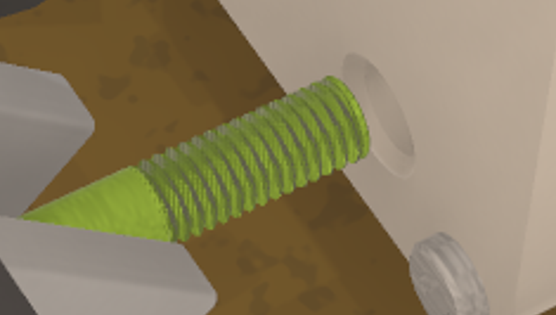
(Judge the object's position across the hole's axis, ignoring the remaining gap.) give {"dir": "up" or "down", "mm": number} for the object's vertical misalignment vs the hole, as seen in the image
{"dir": "up", "mm": 0.8}

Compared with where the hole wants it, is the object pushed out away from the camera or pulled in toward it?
Pushed out

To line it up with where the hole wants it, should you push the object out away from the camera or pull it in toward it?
Pull in

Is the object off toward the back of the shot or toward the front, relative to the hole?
Toward the back
